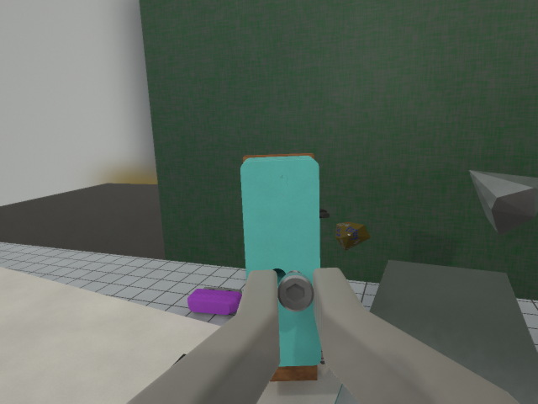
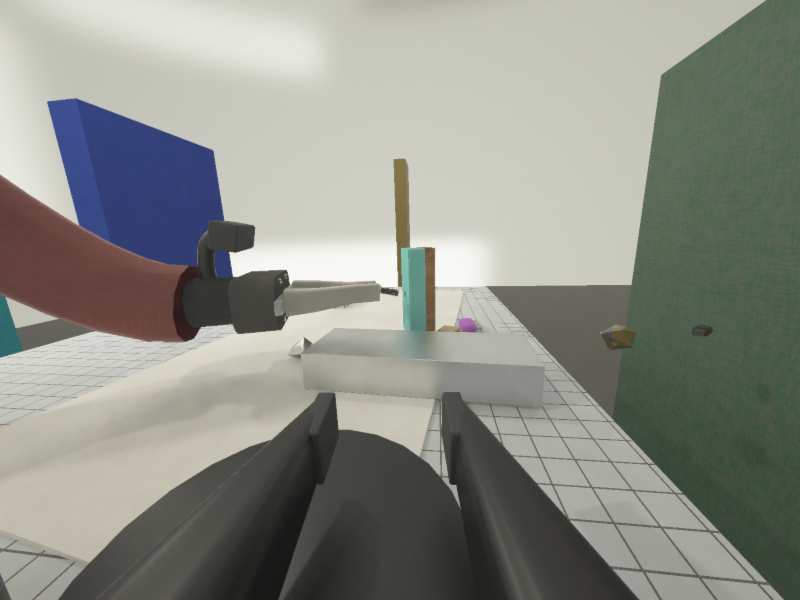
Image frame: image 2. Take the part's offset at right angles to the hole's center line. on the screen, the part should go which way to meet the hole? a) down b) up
a
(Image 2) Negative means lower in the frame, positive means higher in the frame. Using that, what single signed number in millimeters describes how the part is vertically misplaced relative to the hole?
+1.5 mm
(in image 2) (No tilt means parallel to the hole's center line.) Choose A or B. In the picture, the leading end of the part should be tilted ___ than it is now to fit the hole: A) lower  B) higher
B
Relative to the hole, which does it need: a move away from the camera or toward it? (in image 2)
away
